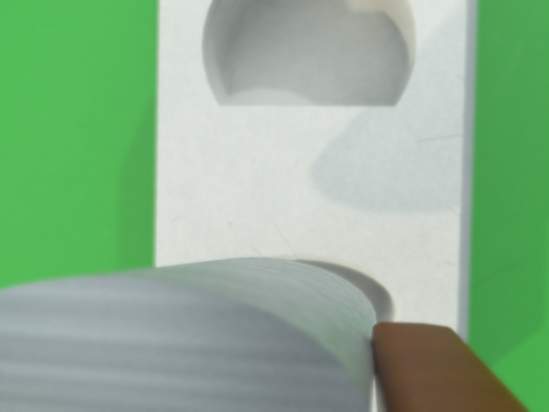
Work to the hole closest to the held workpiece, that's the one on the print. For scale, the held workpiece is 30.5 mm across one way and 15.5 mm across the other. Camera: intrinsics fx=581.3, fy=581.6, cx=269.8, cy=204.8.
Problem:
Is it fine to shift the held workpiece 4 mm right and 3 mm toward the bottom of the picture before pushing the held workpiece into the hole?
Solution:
Not yet. Swing the held workpiece's tail end 4.5° right and 4.8° toward the bottom of the picture, pivoting on its leading end. Then make that move, and guide it straight in.
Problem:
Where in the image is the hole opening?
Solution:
[301, 308]
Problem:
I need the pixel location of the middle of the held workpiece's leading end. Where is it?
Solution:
[260, 315]
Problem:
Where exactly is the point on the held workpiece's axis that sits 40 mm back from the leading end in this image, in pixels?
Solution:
[136, 392]
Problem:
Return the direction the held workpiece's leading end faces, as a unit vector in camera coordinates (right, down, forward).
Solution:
[0.19, 0.06, 0.98]
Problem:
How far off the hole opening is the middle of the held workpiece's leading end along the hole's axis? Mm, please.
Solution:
Hard to tell when looking along the axis: about 16 to 27 mm. A look from the side would settle it.
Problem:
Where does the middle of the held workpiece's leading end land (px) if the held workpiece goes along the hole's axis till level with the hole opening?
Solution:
[275, 290]
